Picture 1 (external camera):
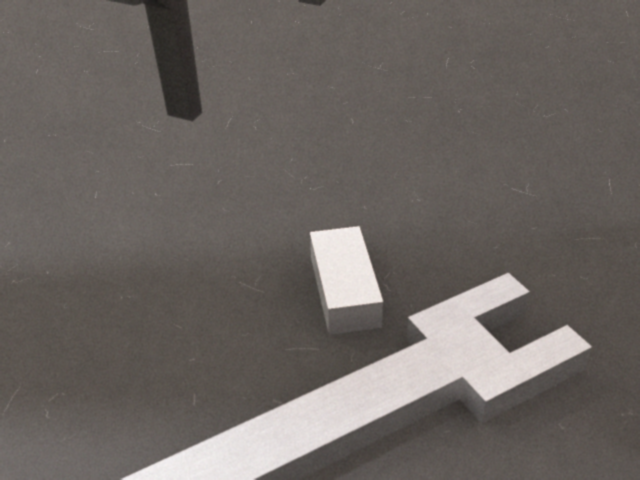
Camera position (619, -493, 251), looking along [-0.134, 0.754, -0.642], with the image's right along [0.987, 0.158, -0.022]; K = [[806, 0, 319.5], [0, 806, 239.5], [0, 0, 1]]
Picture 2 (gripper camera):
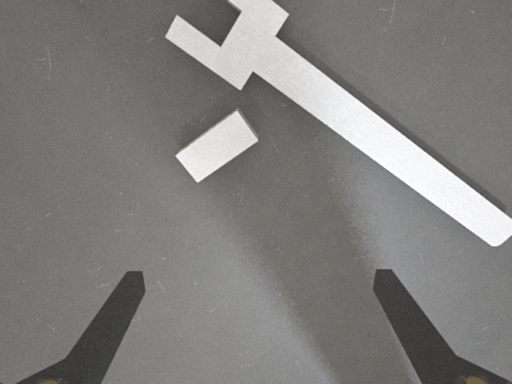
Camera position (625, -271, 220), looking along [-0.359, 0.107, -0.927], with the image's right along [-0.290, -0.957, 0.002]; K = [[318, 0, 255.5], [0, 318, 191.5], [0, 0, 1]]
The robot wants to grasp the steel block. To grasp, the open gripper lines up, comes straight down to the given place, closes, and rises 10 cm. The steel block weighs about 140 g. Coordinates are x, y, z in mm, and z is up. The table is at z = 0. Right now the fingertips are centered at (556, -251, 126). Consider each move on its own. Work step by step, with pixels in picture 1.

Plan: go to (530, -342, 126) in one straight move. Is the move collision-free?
Path of the gripper's tip: (255, 51) to (78, 209)
Height above the table: 126 mm to 126 mm
Nothing is in the way.
Answer: Yes.

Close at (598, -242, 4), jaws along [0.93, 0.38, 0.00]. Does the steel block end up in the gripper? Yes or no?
Open fingertips: (281, 320) and (463, 287)
Their height above the table: 4 mm
Way in: clear.
The fingers overlap it by 11 mm from their tips.
Width at the pads: 23 mm
Once gripped, the pads press on it about 5° from head-on.
Weight: about 140 g
Center of mass: (344, 278), 16 mm horizontally from the middle of where it's gripped
The pads can hold that.
Answer: Yes

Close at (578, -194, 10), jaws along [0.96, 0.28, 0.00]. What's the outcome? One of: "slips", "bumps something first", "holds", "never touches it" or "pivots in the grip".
Open fingertips: (257, 229) and (426, 213)
Their height above the table: 10 mm
Way in: clear.
Between the pads: nothing. They close 7 mm to the side of it.
Answer: never touches it

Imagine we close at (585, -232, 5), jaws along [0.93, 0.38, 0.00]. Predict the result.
Open fingertips: (255, 300) and (434, 268)
Their height above the table: 5 mm
Way in: clear.
The fingers overlap it by 10 mm from their tips.
Width at the pads: 22 mm
Once gripped, the pads press on it head-on.
Weight: about 140 g
Center of mass: (344, 278), 1 mm horizontally from the middle of where it's gripped
The pads can hold that.
Answer: It's held firmly, and lifts cleanly.
